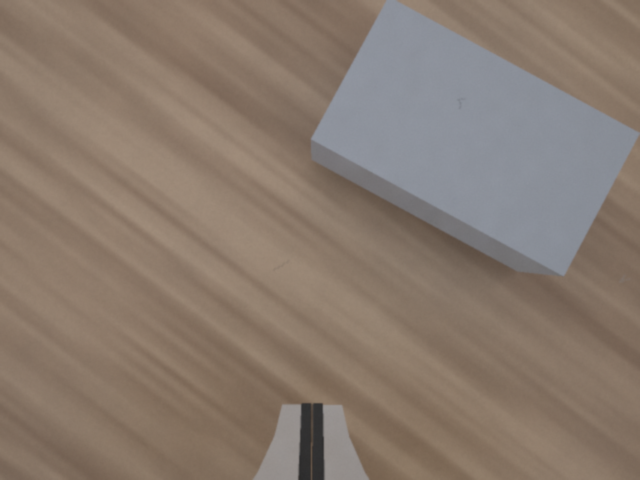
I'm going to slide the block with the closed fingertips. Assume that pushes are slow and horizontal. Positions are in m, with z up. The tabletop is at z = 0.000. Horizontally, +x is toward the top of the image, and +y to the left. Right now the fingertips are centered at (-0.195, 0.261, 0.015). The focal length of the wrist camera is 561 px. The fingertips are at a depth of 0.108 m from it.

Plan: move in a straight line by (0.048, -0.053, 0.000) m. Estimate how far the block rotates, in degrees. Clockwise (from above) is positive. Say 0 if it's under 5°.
-41

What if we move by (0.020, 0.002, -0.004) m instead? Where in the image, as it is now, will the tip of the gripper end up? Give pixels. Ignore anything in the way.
(300, 324)

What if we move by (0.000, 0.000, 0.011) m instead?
(311, 455)

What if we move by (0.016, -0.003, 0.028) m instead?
(333, 389)

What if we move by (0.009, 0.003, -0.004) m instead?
(297, 380)
